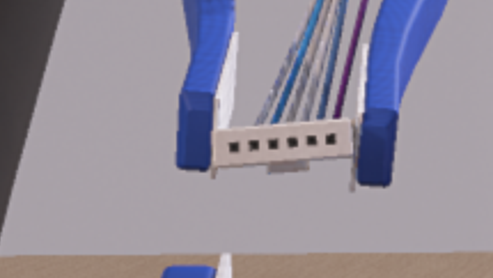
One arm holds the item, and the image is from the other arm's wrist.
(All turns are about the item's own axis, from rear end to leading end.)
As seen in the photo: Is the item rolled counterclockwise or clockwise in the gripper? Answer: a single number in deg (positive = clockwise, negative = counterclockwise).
-10
